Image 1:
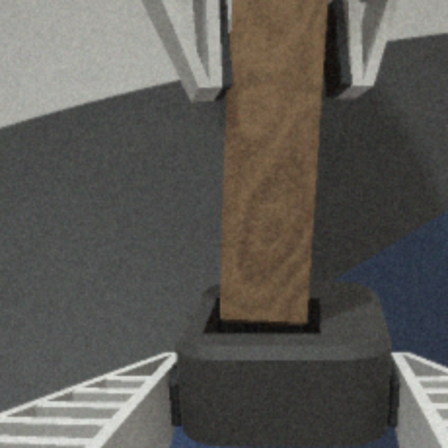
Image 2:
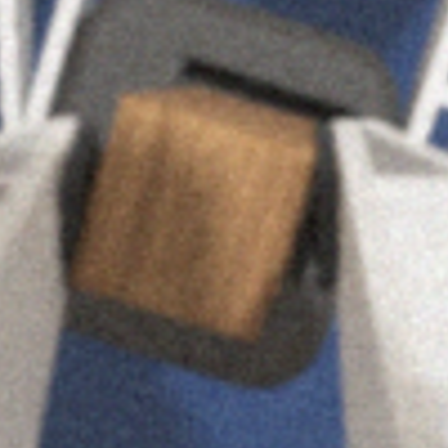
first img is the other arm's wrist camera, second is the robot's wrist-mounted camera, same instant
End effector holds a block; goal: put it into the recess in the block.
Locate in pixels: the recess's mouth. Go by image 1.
(264, 314)

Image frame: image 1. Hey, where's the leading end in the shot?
(264, 311)

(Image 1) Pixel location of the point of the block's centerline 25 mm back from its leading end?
(270, 170)

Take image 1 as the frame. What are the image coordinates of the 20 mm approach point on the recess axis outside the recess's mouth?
(262, 203)

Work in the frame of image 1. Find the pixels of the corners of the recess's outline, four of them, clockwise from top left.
(216, 298), (319, 297), (321, 334), (201, 334)

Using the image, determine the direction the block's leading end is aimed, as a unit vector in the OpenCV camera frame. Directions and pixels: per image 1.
[-0.06, 0.93, 0.37]

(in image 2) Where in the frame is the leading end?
(243, 172)

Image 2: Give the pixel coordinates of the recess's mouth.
(243, 170)

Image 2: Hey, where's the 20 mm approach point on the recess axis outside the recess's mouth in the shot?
(241, 186)

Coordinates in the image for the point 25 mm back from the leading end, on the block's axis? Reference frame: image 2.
(224, 189)

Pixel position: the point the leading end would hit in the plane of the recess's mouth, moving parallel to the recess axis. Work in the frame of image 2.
(243, 172)

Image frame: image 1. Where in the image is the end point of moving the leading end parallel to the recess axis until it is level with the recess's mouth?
(264, 314)

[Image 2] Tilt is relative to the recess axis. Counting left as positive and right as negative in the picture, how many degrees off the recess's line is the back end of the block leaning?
3°

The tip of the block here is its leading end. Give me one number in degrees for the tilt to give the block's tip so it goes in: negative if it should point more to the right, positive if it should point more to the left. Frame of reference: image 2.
+3°

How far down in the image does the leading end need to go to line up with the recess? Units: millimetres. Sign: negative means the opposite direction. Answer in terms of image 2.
0

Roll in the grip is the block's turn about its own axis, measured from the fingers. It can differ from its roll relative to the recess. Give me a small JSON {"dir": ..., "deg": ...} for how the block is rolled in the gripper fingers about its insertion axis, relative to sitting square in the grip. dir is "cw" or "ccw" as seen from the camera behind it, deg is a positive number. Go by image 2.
{"dir": "cw", "deg": 16}

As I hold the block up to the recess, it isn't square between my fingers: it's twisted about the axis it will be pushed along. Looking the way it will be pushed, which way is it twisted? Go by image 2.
Clockwise

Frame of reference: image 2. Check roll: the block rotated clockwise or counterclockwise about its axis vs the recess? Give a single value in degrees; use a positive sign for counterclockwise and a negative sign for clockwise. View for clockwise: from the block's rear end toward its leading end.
2

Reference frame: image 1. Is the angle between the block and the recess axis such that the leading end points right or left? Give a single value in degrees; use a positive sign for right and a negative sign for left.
-4

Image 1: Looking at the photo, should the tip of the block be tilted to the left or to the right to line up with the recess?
To the right.
